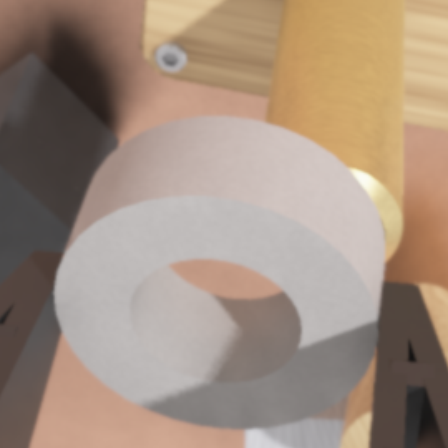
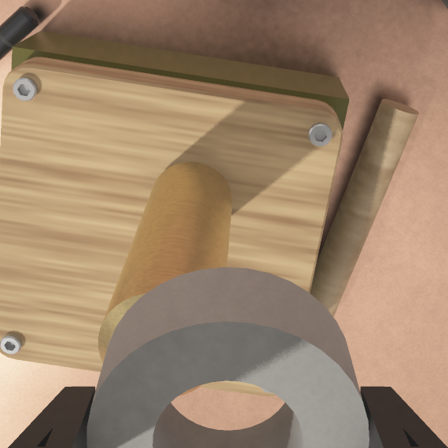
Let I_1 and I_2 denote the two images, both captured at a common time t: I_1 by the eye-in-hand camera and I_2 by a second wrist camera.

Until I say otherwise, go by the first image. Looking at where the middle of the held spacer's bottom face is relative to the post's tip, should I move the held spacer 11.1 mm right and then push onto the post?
No. Tilt the held spacer's rear end 2° right, pivoting on its leading end. Then make that move, and guide it straight on.
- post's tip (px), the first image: (325, 236)
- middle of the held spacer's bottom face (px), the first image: (234, 240)
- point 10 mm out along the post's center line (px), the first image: (320, 291)
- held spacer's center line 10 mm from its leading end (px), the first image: (221, 296)
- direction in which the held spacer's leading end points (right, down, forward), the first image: [0.10, -0.70, 0.71]
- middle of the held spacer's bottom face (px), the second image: (227, 376)
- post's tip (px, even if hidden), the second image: (157, 354)
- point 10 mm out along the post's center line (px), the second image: (148, 395)
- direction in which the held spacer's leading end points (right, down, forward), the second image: [0.00, -0.34, 0.94]
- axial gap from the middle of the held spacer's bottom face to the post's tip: 3.4 mm
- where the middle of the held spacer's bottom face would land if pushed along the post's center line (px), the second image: (228, 363)
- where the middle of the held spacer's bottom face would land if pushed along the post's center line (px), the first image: (237, 222)
